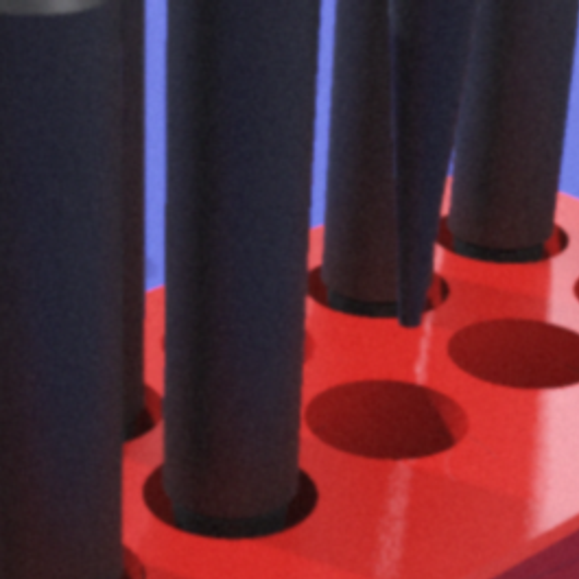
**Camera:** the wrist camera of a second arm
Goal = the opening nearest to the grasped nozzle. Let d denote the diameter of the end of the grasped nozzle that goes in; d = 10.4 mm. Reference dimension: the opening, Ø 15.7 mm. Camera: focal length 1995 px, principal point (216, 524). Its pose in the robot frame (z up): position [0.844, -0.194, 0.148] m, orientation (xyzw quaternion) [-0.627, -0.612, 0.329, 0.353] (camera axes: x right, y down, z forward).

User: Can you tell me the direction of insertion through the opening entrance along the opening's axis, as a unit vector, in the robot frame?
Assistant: [0.00, 0.00, -1.00]
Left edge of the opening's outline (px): (303, 412)
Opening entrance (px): (386, 418)
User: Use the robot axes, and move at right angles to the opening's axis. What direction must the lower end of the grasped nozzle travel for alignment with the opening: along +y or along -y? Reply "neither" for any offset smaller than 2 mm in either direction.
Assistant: neither
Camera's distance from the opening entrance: 18.9 cm
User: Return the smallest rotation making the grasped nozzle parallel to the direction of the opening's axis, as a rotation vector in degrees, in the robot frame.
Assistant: [0, 0, 0]
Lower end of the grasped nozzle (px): (409, 323)
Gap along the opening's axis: 1.3 cm
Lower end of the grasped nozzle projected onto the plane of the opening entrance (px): (399, 454)
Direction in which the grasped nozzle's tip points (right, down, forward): [-0.02, 0.84, 0.54]
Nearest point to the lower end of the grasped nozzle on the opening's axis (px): (396, 289)
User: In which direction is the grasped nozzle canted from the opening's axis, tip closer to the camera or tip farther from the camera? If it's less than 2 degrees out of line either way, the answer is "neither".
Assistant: neither
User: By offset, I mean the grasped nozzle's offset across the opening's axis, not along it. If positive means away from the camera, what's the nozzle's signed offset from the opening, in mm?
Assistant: -7 mm
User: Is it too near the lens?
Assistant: Yes
